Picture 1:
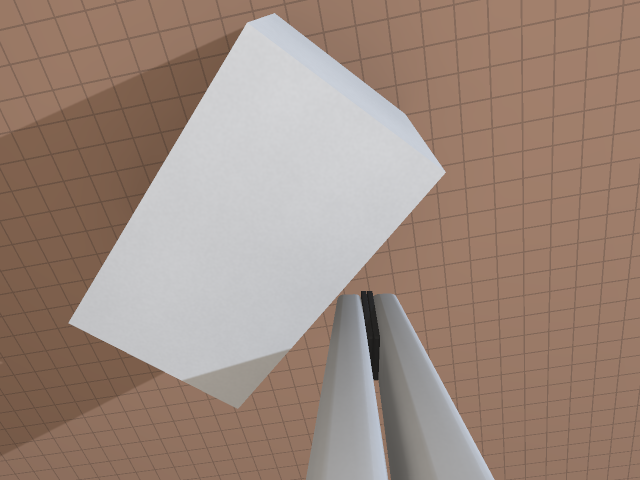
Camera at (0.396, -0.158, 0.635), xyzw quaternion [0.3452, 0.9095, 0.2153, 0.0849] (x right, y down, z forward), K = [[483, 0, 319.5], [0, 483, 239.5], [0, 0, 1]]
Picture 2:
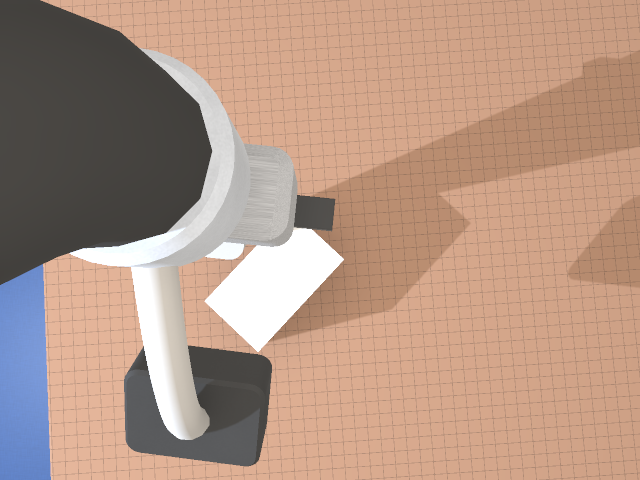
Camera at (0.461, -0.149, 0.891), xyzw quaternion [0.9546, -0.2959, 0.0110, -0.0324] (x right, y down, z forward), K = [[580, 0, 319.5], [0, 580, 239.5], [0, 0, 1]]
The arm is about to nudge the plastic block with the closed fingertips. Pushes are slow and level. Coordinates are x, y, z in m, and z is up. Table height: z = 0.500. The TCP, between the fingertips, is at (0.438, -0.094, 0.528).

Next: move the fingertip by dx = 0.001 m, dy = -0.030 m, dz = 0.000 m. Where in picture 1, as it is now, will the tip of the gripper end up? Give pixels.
(286, 237)

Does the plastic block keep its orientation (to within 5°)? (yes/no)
yes

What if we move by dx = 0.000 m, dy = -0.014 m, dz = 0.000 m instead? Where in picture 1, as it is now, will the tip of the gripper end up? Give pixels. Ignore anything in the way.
(331, 276)

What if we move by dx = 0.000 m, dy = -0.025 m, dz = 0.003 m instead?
(301, 254)

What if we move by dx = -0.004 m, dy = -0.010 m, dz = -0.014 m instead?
(349, 252)
